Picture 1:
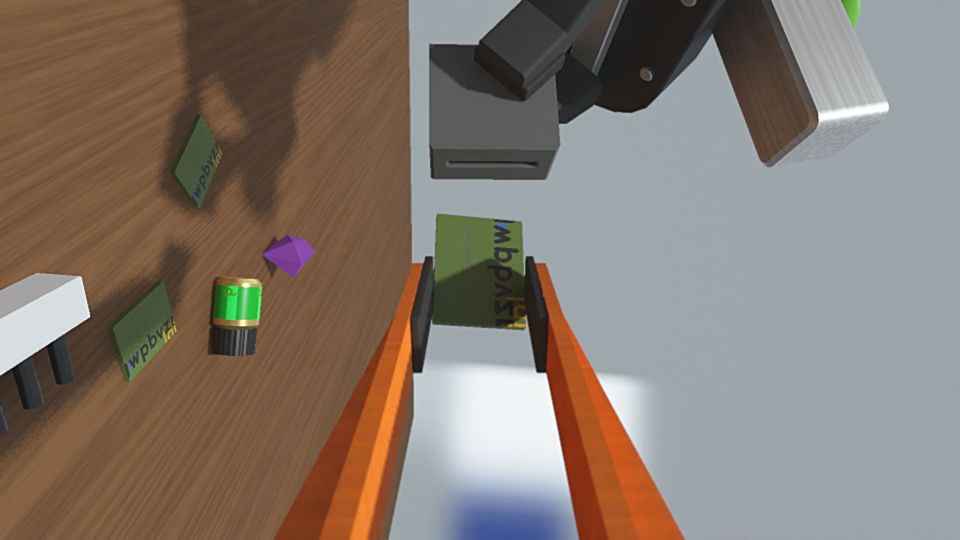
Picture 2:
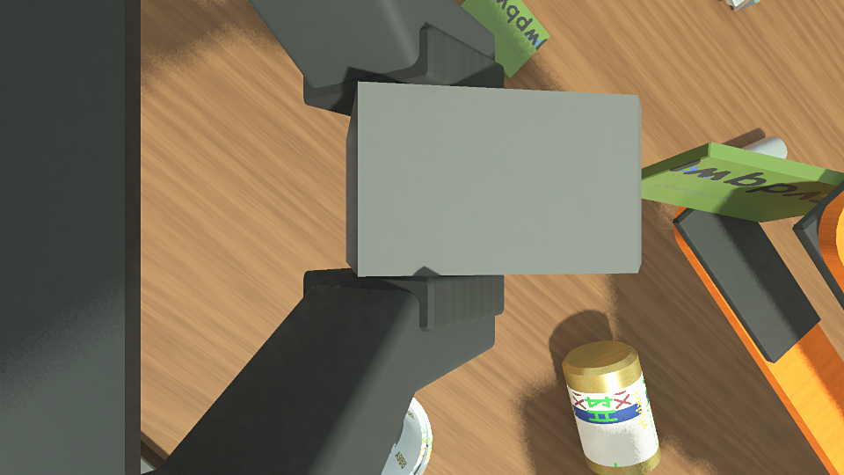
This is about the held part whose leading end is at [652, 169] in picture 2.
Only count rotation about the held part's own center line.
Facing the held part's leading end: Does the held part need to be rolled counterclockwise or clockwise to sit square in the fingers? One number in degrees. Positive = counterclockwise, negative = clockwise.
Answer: -10.1

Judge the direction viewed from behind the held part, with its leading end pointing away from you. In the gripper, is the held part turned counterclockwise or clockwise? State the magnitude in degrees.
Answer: Clockwise, 10.1°

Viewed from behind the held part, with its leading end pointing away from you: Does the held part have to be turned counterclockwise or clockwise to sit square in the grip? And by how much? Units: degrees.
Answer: Counterclockwise, 10.1°
